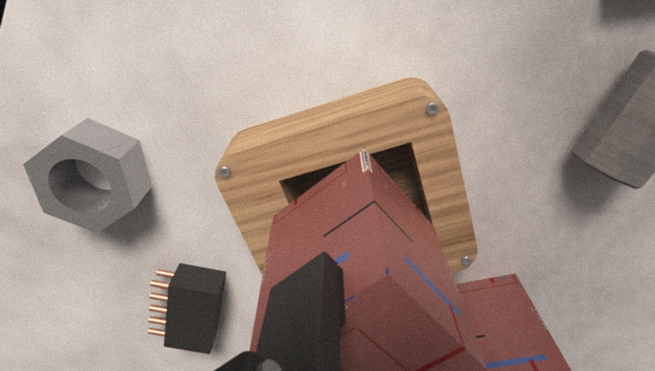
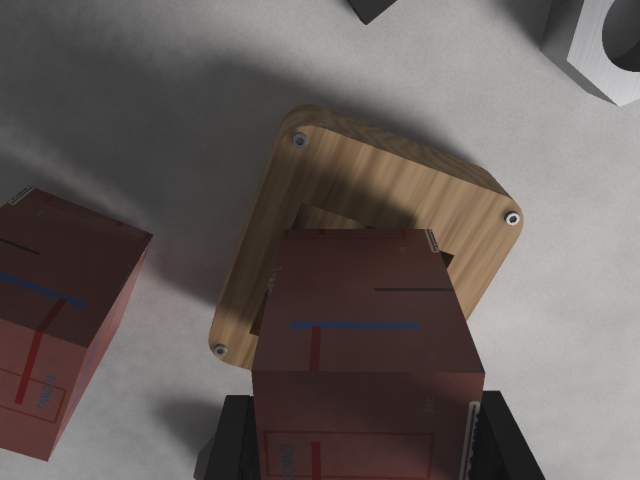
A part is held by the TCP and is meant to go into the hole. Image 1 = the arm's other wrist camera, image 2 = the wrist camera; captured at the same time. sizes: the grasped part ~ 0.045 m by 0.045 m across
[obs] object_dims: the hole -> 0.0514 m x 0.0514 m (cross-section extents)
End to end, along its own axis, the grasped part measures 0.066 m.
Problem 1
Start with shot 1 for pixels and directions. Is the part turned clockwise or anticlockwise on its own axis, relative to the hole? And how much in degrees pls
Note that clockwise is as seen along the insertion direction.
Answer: anticlockwise, 22.1°

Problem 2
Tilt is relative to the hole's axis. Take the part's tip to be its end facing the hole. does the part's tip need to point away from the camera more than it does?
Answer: yes

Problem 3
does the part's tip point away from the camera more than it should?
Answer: no
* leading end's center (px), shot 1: (354,221)
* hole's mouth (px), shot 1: (362,218)
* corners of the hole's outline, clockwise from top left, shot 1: (278,180), (411,141), (439,252), (321,281)
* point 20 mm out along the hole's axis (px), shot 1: (366,247)
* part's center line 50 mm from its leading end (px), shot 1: (364,320)
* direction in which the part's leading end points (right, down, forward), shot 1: [-0.01, -0.51, 0.86]
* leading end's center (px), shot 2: (355,292)
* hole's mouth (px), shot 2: (348,295)
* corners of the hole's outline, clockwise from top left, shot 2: (301,202), (454,255), (387,374), (248,333)
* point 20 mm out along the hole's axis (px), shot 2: (352,332)
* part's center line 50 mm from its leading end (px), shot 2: (361,403)
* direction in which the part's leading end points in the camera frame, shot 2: [0.04, -0.44, 0.90]
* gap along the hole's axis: 2 mm
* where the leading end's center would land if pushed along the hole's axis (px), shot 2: (354,288)
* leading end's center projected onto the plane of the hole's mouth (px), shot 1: (353,218)
